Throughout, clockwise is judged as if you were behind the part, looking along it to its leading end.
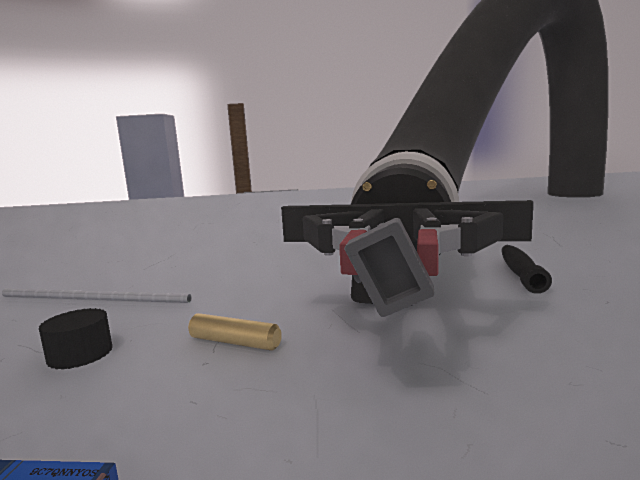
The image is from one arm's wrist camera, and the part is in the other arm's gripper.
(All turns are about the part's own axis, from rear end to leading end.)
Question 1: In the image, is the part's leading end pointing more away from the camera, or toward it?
toward
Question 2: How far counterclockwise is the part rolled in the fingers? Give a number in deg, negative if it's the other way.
-26
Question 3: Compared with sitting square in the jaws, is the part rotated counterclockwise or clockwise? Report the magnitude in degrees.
clockwise, 26 degrees
